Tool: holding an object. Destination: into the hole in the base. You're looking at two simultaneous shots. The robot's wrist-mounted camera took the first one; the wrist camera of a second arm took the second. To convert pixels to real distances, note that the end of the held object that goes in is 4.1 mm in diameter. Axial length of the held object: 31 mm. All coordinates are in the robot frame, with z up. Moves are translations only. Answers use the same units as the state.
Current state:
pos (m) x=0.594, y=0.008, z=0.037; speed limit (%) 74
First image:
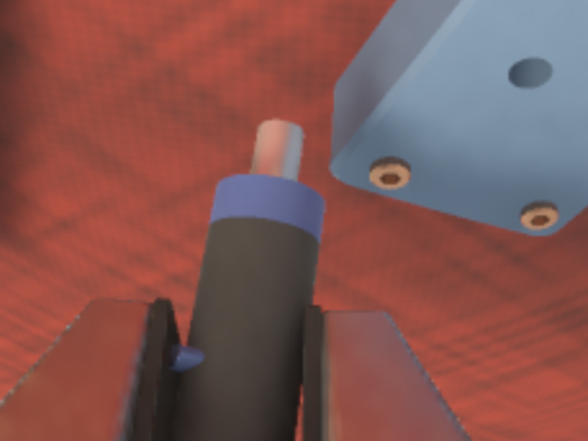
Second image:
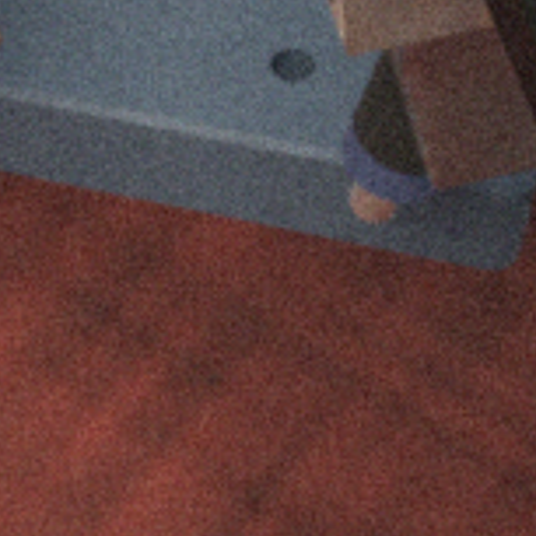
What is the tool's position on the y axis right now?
0.008

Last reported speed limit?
74%

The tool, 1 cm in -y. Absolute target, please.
x=0.594, y=-0.002, z=0.037
